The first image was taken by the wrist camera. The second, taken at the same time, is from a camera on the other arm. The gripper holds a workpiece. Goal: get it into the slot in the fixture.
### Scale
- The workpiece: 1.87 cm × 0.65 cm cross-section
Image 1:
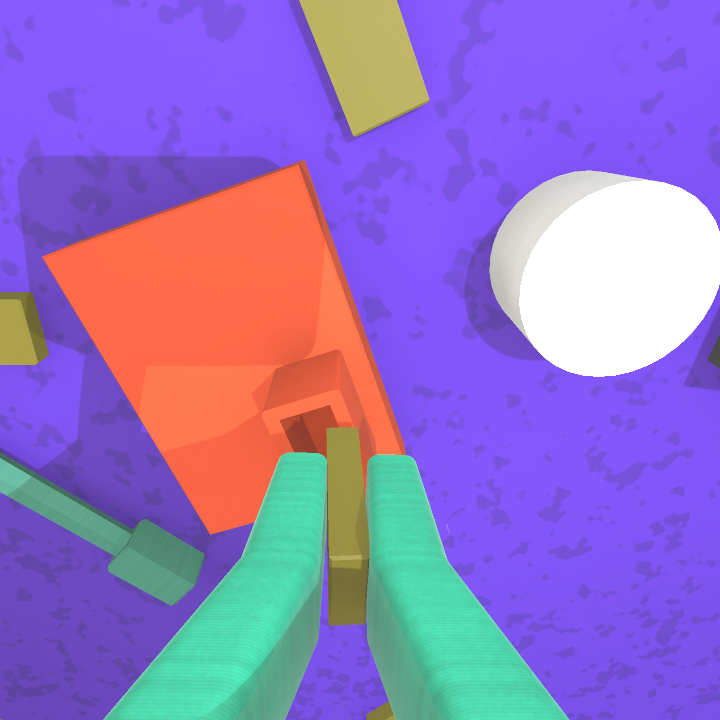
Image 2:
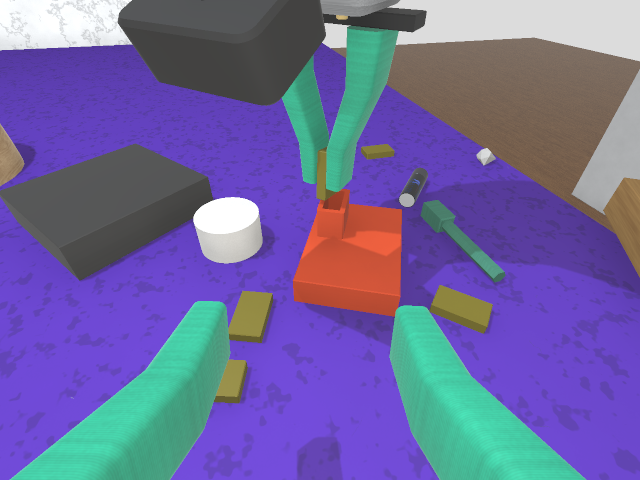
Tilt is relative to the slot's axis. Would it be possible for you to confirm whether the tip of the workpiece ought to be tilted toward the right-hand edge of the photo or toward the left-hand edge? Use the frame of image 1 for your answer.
It ought to be tilted toward the right-hand edge.
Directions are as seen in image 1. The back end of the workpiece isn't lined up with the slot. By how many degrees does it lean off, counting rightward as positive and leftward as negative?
+3.0°
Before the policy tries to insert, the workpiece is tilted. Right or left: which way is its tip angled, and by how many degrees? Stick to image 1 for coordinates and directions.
Left, 3.0 degrees
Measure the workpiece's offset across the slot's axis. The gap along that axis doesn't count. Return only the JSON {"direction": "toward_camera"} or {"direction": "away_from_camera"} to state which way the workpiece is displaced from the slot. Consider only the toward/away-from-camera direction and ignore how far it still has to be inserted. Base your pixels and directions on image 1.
{"direction": "toward_camera"}
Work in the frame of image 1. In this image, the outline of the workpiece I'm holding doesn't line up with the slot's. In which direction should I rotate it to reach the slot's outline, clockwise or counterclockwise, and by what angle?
Counterclockwise, 20.1°.
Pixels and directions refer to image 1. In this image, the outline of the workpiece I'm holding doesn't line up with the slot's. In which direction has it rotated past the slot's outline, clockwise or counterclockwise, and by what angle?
Clockwise, 20.1°.
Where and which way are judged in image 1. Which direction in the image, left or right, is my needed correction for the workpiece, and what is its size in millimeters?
Left, 4.0 mm
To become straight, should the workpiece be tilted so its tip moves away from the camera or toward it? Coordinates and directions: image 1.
It should be tilted so its tip moves away from the camera.
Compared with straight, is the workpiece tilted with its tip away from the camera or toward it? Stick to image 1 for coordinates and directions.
It's tilted with its tip toward the camera.
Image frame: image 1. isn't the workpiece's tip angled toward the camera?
yes
